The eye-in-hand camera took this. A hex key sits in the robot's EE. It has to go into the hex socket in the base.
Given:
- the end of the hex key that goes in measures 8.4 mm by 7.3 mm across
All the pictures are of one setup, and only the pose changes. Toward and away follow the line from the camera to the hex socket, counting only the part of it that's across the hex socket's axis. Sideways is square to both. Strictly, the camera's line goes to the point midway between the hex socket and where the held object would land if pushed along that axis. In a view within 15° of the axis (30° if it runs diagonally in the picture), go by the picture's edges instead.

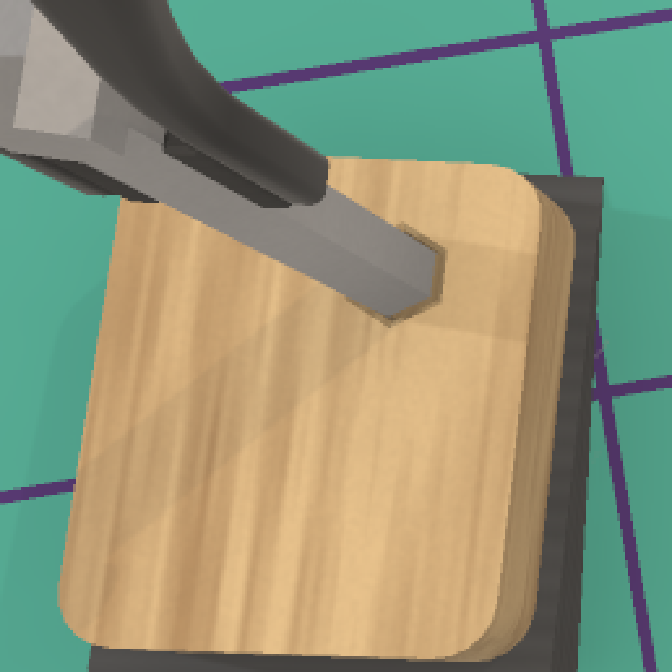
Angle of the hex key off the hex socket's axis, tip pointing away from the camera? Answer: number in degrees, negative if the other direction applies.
0

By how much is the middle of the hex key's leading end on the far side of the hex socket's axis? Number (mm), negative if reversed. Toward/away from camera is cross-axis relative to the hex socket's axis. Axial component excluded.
0.0

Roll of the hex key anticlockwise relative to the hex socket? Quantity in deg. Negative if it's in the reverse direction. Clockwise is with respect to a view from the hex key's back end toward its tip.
0

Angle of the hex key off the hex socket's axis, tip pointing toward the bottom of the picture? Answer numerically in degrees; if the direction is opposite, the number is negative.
0

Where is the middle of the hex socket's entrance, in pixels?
(396, 274)

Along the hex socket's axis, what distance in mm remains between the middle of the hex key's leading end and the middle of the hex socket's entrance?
0.1 mm

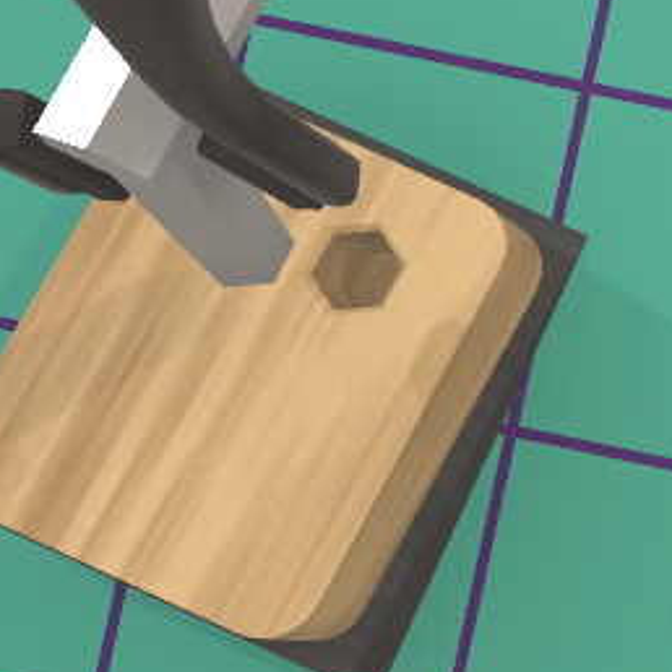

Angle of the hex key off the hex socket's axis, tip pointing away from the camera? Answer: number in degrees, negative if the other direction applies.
17

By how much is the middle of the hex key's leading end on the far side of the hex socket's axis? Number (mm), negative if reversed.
5.3

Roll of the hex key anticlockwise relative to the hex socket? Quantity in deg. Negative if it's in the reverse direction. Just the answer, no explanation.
3

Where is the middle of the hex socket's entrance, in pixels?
(354, 268)

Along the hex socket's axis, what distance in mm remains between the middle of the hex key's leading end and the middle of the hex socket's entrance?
9.9 mm

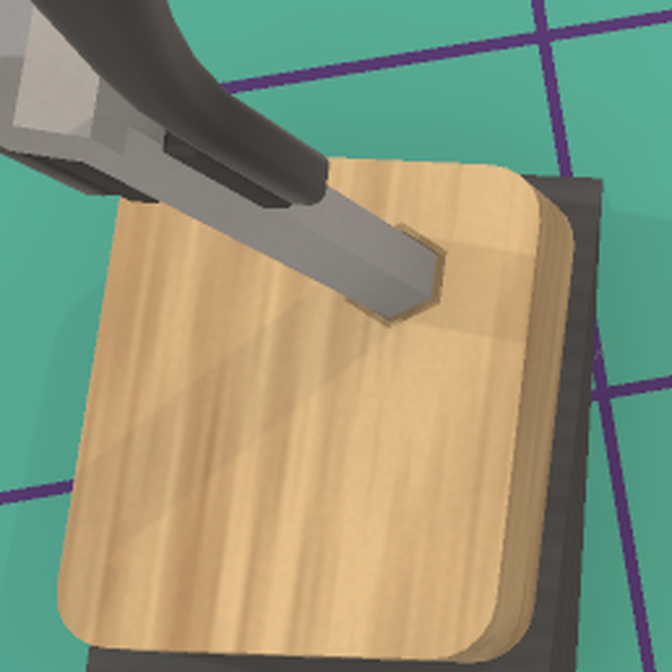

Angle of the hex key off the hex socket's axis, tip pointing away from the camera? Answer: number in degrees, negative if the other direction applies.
0

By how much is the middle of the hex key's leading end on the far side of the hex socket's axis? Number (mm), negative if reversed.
-0.2

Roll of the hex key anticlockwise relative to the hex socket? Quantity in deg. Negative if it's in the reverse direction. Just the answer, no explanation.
0

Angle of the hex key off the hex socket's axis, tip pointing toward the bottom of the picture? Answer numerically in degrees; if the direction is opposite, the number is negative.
0

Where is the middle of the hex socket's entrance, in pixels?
(395, 275)

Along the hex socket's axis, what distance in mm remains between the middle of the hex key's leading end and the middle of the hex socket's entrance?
0.2 mm

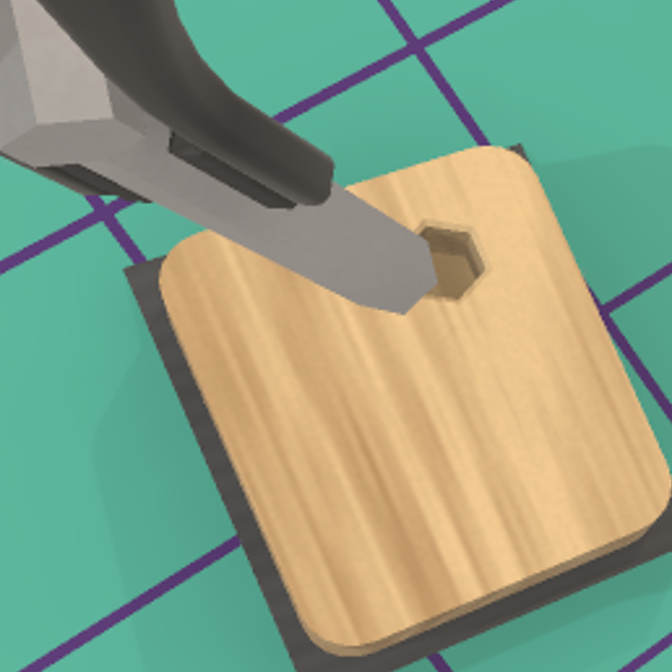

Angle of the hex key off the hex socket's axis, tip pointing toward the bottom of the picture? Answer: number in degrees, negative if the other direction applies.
-5

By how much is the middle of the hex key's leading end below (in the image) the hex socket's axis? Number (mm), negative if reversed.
10.0

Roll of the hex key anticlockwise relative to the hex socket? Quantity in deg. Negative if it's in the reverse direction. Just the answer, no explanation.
-9

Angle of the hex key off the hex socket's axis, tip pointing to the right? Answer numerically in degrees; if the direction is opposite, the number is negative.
21

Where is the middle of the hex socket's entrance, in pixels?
(442, 261)

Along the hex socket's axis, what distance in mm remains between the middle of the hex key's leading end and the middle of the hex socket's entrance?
28.3 mm

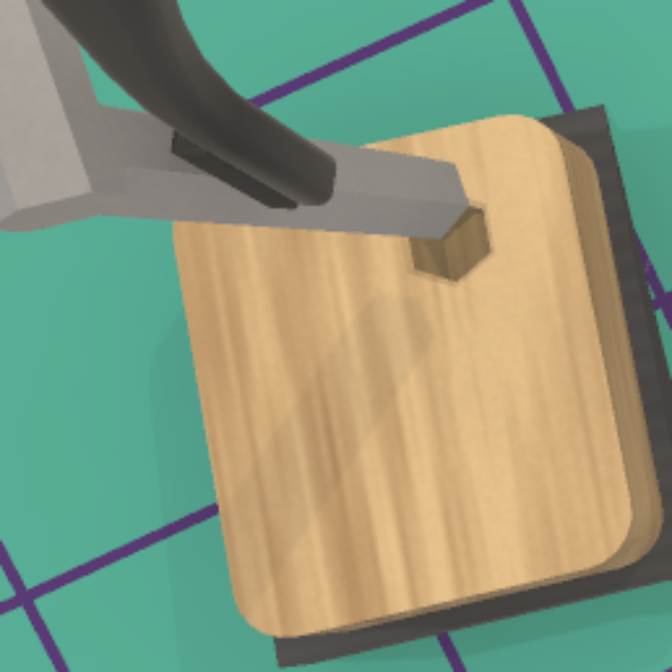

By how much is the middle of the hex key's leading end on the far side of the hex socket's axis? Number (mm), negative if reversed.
-1.5

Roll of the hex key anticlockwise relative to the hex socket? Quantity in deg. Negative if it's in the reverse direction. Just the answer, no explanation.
6

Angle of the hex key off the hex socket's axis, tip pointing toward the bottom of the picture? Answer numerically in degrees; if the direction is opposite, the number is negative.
-7

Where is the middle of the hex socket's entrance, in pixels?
(446, 238)

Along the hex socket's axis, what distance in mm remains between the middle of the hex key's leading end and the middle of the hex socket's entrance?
11.4 mm

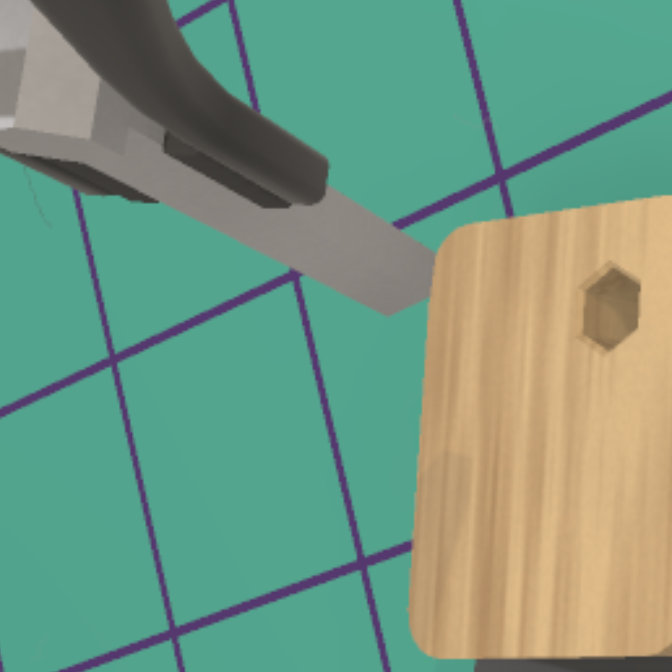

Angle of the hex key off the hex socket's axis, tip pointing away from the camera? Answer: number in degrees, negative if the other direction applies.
29

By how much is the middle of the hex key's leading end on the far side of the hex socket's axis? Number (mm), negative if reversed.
4.1

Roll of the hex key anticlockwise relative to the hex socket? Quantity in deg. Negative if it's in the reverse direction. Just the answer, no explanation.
-2

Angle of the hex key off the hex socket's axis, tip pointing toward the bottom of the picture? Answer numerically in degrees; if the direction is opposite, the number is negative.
8

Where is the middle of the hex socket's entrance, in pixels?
(607, 308)

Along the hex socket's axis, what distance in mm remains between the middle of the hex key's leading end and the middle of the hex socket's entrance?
22.6 mm

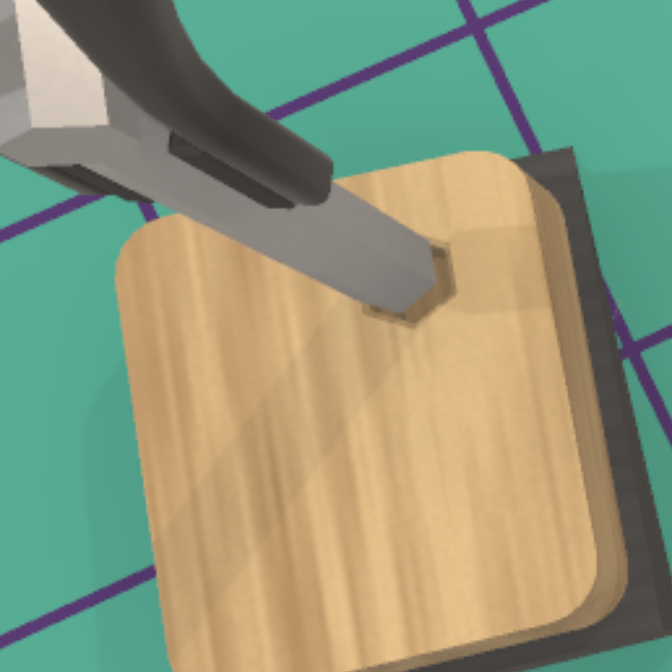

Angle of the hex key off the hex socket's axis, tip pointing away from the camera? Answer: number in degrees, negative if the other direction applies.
0

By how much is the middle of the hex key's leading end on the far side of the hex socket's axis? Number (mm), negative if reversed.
-0.1

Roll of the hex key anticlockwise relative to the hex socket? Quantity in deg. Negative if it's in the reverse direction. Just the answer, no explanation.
0

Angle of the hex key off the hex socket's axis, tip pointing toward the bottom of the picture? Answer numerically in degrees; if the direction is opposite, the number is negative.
0

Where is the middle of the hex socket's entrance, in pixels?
(406, 278)

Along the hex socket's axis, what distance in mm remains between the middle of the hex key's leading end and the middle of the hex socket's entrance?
2.8 mm

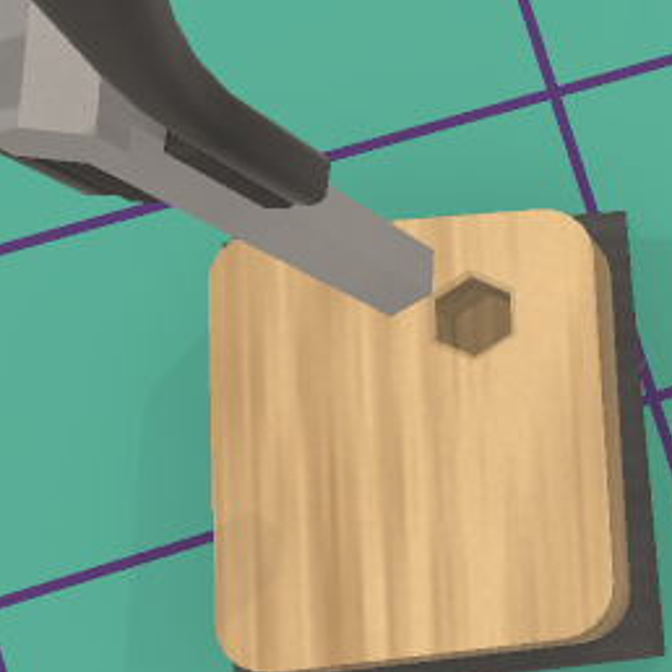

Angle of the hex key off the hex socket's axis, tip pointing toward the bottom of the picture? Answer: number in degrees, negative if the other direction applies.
0

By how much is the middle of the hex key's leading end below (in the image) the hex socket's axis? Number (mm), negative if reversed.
1.5

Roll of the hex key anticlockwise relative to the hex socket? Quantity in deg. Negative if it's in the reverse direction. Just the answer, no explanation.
-5

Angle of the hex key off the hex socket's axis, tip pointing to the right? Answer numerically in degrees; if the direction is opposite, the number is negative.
6

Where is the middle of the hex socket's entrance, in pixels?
(472, 315)

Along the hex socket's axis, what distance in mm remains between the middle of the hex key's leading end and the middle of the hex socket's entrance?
26.7 mm
